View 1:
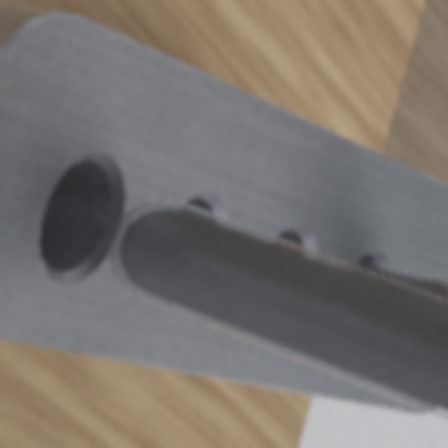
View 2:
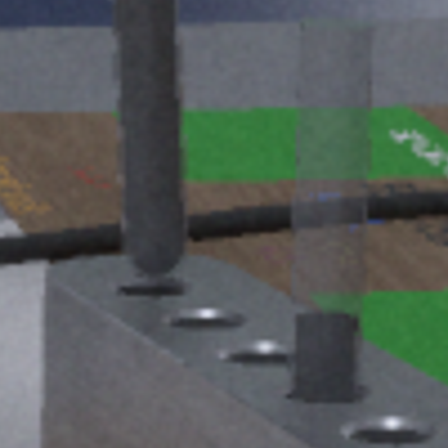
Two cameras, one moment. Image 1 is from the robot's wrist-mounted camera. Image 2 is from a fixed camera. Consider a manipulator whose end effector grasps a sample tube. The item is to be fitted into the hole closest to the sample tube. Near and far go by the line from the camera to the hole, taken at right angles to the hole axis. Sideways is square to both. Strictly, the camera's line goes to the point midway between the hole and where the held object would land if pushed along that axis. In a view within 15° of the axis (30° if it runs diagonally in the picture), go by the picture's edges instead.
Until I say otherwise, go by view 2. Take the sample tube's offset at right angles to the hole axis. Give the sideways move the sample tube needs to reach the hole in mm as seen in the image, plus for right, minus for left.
-0.8 mm
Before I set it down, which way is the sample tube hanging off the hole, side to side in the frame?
Right
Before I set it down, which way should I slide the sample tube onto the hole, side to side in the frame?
Left
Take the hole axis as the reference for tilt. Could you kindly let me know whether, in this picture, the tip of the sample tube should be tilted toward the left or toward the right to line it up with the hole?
The tip should be tilted toward the left.
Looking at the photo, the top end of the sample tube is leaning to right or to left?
left
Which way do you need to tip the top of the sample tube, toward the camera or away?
away
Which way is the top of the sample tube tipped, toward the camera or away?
toward
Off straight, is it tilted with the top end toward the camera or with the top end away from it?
Top toward
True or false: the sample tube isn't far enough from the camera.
True
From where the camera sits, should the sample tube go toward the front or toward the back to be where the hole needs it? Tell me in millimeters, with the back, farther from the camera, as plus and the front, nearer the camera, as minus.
+3.3 mm
